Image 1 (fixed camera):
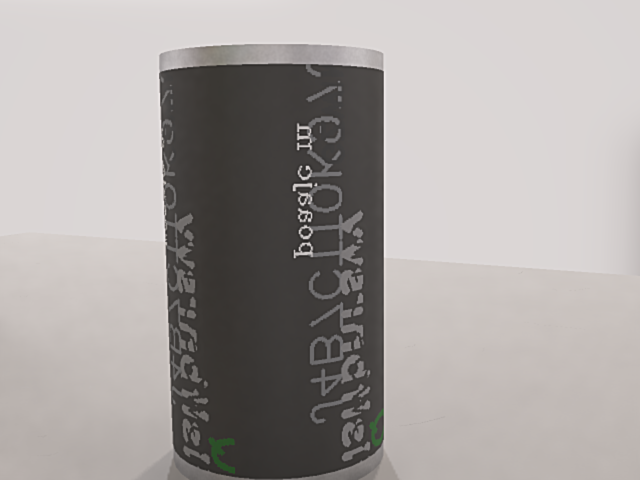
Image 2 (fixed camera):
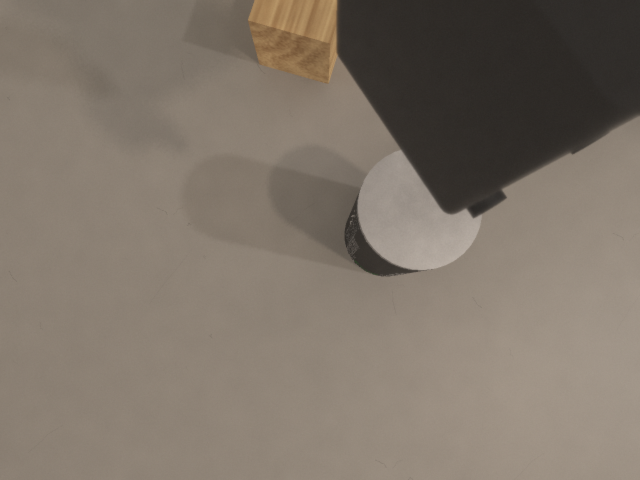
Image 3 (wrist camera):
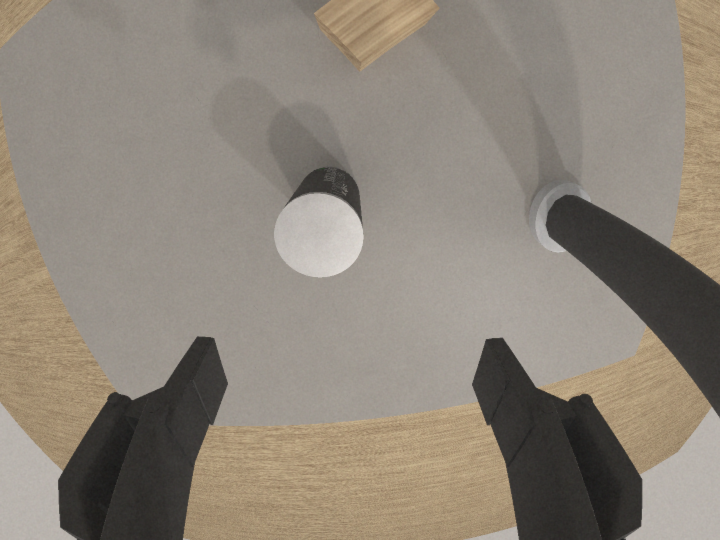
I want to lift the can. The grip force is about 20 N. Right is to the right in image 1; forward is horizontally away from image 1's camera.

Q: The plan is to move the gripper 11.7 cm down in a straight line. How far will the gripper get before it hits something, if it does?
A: All the way
